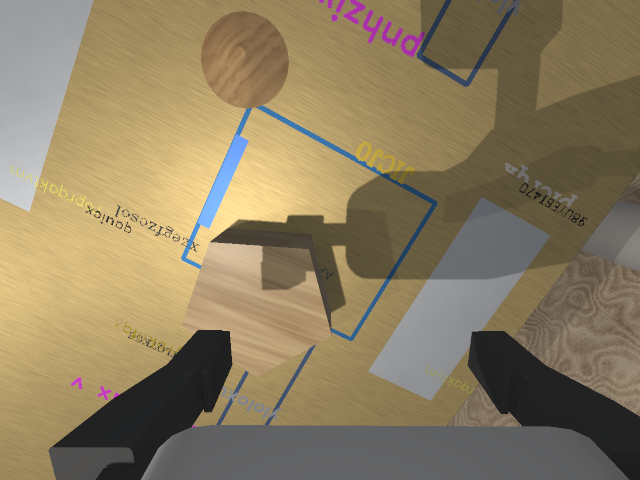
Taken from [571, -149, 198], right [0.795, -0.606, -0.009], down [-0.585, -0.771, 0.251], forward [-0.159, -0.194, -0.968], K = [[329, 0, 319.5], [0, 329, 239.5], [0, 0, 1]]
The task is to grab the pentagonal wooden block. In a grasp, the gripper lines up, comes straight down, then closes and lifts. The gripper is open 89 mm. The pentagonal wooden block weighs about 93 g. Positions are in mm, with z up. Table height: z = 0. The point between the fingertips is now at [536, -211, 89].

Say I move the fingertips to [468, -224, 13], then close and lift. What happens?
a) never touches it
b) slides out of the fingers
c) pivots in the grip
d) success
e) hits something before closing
b

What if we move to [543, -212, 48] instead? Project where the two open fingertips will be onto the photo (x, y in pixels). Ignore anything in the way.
[265, 295] and [446, 296]

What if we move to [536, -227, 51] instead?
[272, 327] and [453, 327]

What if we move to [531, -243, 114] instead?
[262, 469] and [538, 471]
